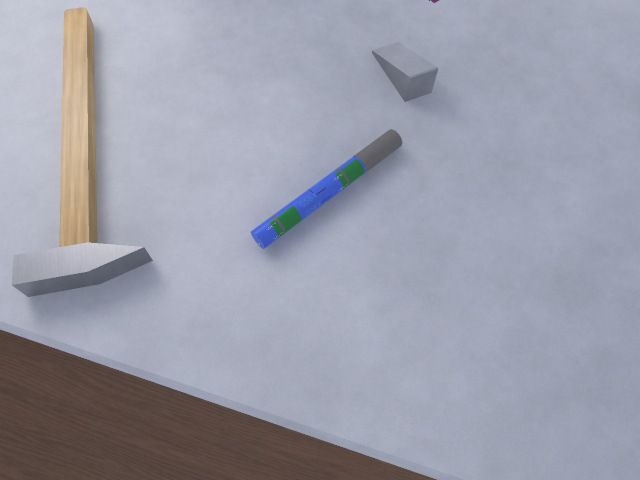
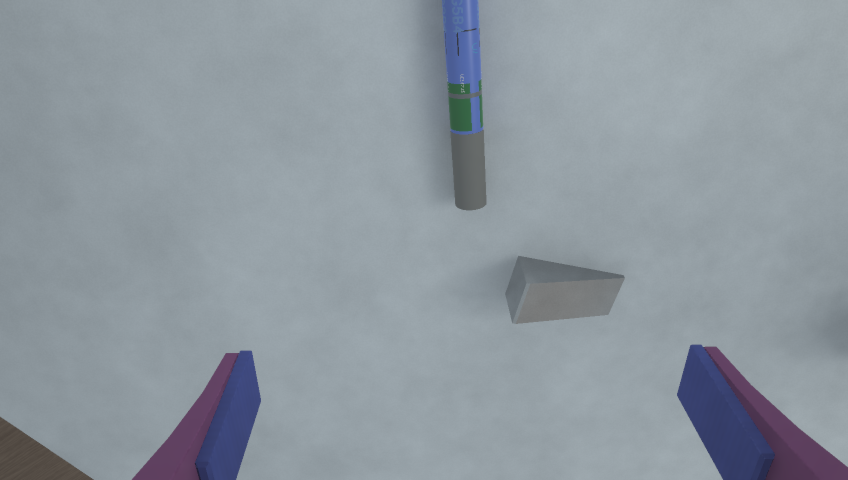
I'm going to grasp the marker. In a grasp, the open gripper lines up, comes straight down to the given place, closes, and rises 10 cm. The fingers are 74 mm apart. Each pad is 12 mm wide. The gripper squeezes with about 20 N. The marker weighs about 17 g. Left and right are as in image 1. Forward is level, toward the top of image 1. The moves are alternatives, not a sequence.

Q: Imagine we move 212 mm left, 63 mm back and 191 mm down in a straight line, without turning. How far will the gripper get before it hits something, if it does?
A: All the way

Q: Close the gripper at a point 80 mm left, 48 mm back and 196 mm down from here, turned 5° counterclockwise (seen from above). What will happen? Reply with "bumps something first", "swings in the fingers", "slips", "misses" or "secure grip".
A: misses

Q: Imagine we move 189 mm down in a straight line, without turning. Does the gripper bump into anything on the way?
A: No.

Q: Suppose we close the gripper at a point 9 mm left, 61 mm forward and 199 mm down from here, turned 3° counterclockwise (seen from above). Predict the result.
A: A finger hits the marker on the way in.

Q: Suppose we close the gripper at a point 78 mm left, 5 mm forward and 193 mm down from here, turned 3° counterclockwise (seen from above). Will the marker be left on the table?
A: Yes

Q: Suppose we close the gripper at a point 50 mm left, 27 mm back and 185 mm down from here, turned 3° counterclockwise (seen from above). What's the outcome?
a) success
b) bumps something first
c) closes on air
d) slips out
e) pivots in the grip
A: c

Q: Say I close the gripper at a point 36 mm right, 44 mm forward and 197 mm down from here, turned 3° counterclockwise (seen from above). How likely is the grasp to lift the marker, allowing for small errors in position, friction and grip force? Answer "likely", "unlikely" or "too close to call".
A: likely

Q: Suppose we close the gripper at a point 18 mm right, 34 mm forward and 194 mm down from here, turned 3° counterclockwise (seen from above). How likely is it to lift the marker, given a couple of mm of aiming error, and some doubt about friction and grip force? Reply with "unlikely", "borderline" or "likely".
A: borderline

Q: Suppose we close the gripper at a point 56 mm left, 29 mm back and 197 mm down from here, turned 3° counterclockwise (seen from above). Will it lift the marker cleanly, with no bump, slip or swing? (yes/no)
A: yes

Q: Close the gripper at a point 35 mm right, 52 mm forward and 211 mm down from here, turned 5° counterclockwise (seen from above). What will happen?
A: A finger hits the table on the way in.
